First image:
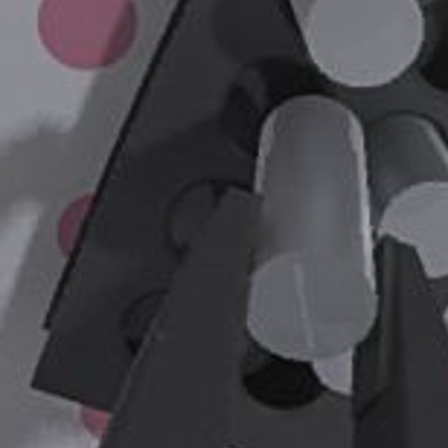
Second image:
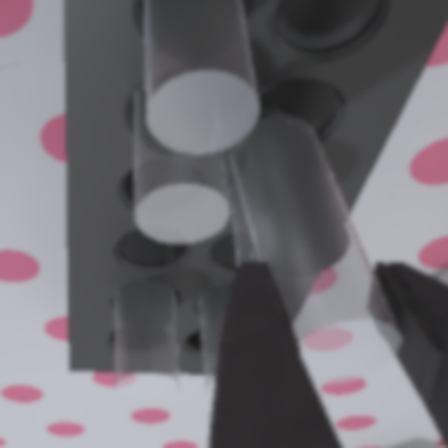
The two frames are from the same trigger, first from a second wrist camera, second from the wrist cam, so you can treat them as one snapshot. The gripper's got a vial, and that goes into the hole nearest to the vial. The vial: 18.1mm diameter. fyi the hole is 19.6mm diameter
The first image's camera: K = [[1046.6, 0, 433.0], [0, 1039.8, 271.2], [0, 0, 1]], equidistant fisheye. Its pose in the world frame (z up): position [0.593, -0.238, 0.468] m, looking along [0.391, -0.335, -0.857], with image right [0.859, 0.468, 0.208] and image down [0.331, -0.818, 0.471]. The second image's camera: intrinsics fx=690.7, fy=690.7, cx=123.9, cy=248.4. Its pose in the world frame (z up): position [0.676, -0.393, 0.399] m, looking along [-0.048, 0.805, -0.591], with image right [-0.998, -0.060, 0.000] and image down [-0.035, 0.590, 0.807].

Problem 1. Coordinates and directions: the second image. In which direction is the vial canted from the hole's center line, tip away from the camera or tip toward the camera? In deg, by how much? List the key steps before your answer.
If it were straight, the vial would be seen about 47° from end-on
It's seen about 42° from end-on
Its rear end leans 47 - 42 = 5° toward the camera, so its tip points away from the camera
Final answer: away, 5 deg

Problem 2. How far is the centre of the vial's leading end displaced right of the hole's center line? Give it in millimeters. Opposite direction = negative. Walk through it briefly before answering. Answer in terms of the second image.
Tip at (272, 147), hole at (293, 117)
Gap along the axis ≈ 8.9 mm
Pushed straight in, it lands at (267, 118)
Its miss has a component of 26.0 px left
Scale that way ≈ 4.71 px/mm
Offset = 26.0 / 4.71 = 5.5 mm
Final answer: -5.5

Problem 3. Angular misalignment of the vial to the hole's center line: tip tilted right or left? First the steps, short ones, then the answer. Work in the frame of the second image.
Tip at (272, 147)
50 mm back along its center line: (340, 342)
If it were straight, that would be at (309, 360)
The difference has a component of 33.6 px right
At about 6.23 px/mm, that's 33.6 / 6.23 = 5.4 mm
Its rear end leans asin(5.4 / 50) = 6° that way, so its tip points left
Final answer: left

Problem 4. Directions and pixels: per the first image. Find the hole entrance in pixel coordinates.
(277, 114)

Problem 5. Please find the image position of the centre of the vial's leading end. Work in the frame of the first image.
(312, 140)

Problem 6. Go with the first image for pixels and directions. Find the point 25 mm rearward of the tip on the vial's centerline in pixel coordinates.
(310, 208)

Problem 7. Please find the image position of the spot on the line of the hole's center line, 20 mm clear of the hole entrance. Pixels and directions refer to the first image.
(286, 154)

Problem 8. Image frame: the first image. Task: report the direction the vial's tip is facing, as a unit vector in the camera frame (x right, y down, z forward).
[-0.09, -0.54, 0.84]

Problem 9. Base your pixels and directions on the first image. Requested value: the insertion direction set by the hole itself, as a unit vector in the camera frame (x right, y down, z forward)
[-0.21, -0.47, 0.86]

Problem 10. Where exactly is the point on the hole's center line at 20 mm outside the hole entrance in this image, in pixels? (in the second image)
(307, 186)

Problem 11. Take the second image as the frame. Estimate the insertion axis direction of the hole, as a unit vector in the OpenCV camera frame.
[0.00, -0.81, 0.59]

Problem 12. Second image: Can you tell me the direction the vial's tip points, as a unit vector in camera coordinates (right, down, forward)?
[-0.08, -0.73, 0.68]

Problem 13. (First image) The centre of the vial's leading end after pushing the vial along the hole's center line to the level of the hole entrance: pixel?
(307, 122)
